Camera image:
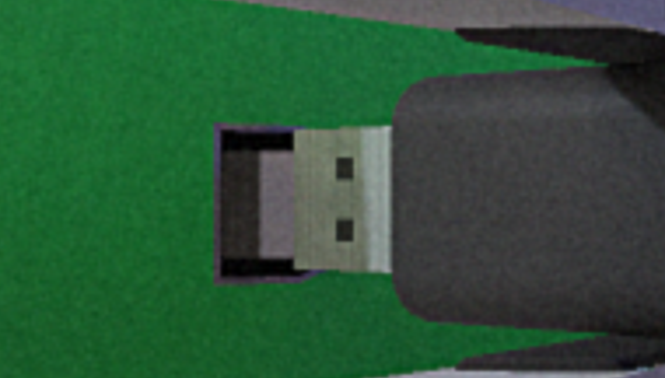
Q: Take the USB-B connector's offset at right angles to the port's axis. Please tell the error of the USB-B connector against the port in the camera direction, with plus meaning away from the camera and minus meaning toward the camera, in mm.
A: +1.2 mm

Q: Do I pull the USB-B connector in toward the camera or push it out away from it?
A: Pull it in toward the camera, 1.2 mm.

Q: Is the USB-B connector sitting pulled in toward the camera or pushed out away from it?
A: Pushed out away from the camera, 1.2 mm.
